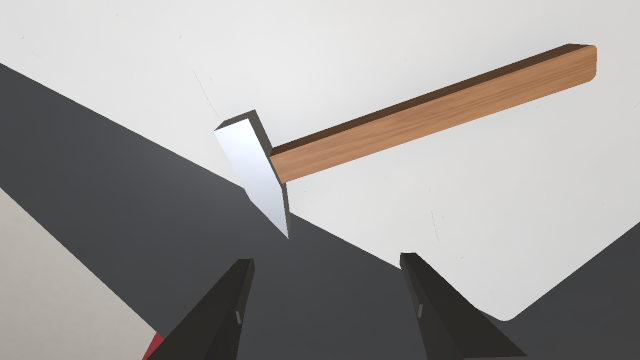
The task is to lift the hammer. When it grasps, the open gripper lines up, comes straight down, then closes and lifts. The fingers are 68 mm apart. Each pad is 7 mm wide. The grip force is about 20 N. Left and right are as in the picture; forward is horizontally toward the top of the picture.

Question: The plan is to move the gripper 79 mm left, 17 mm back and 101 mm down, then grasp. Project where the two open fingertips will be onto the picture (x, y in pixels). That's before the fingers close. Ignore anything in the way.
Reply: (180, 190) and (266, 187)

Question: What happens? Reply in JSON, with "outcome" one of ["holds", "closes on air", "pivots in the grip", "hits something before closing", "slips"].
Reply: {"outcome": "hits something before closing"}

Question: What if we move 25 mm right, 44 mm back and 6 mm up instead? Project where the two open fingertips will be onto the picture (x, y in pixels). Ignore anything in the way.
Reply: (308, 336) and (440, 331)

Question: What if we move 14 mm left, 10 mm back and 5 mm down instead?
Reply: (230, 272) and (366, 267)
